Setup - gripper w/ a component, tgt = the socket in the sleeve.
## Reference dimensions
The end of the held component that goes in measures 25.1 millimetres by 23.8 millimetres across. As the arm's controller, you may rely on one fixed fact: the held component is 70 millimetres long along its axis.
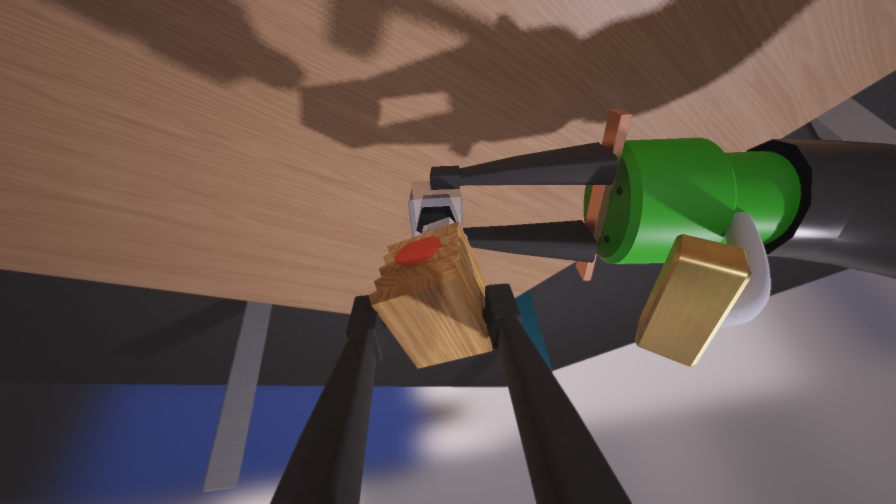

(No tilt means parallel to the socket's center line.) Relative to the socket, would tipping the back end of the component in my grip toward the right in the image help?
Yes
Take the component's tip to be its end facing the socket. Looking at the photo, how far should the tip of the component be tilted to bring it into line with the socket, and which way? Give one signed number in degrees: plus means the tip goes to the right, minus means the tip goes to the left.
-4°
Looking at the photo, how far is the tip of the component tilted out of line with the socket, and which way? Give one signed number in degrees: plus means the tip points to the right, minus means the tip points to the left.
4°
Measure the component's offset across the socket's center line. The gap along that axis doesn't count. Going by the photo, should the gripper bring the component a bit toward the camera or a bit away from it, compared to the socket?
A bit away from the camera, 6 mm.
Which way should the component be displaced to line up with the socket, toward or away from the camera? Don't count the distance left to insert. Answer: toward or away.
away
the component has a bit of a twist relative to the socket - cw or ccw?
ccw
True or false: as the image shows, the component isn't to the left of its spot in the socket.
True
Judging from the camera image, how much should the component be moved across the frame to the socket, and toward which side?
4 mm toward the left
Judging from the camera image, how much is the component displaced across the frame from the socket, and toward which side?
4 mm toward the right
